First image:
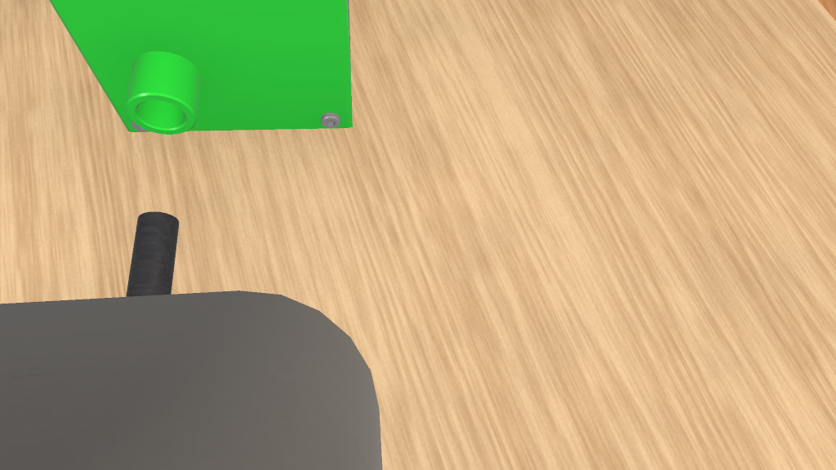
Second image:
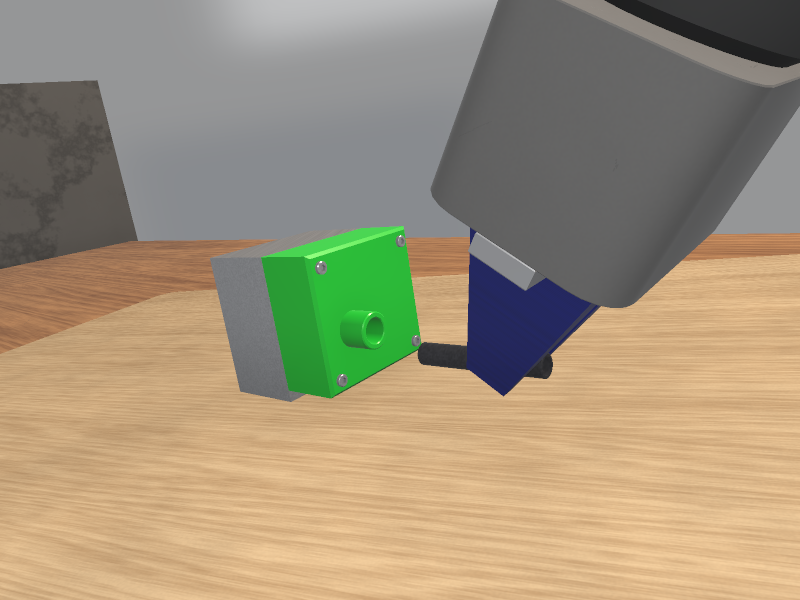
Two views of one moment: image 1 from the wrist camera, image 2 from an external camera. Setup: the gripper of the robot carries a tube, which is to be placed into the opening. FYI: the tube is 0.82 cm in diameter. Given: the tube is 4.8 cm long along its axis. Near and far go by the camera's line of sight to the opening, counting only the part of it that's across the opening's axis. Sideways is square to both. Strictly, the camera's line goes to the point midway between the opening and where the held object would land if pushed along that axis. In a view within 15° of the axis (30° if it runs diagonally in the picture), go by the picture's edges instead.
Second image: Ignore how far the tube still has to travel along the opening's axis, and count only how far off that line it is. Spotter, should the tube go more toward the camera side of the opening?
Yes
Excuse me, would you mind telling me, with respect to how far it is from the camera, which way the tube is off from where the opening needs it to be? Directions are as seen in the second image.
Too far from the camera
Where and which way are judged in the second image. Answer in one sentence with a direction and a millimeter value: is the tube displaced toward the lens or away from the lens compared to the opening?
It is displaced 2.5 mm away from the lens.
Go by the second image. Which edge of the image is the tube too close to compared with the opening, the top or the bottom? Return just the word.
bottom
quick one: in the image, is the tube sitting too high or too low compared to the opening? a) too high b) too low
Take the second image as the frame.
b
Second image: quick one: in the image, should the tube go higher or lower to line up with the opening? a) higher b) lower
a
